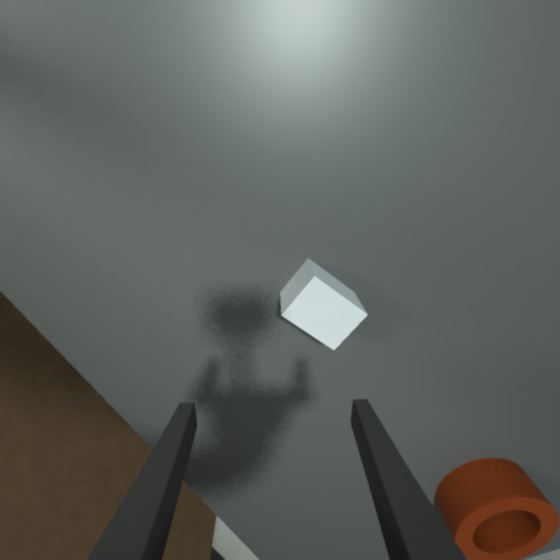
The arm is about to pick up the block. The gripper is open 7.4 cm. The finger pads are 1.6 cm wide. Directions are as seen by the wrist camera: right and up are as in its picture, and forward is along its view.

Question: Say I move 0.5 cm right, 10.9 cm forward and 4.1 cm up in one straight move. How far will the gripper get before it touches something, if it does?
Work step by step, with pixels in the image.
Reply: Path of the gripper's tip: [274, 412] to [283, 307]
Height above the table: 15.6 cm to 4.0 cm
After 11.0 cm, a finger hits the block at [335, 316].
Answer: About 11.0 cm
